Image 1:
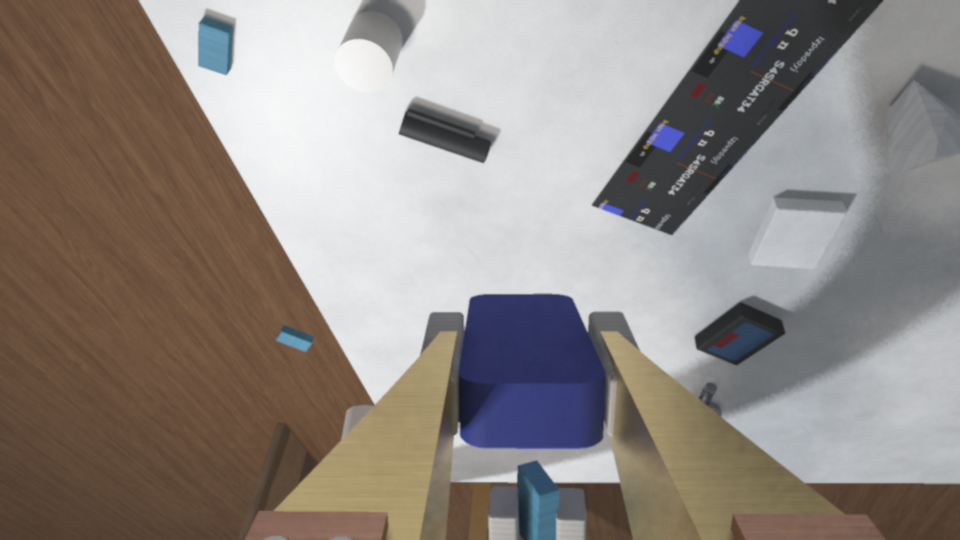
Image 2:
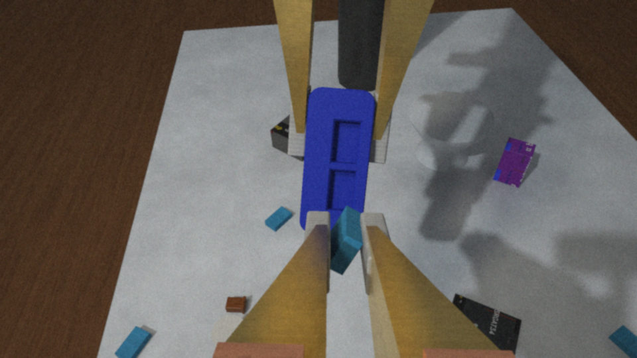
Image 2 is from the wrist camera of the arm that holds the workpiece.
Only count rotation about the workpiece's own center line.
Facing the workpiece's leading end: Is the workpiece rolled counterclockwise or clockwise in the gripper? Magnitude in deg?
counterclockwise, 28°
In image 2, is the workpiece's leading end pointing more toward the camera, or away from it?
away
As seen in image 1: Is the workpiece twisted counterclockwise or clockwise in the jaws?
counterclockwise
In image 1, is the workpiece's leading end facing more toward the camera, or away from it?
toward
